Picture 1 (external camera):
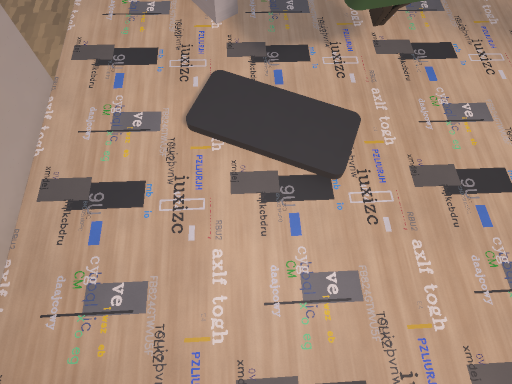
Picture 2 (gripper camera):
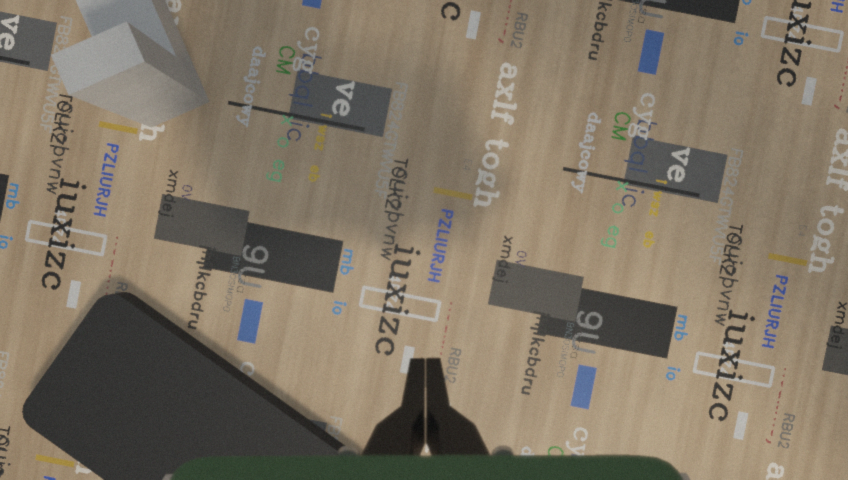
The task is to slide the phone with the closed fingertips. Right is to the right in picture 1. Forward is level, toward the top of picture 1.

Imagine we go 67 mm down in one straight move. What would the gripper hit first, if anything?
The table
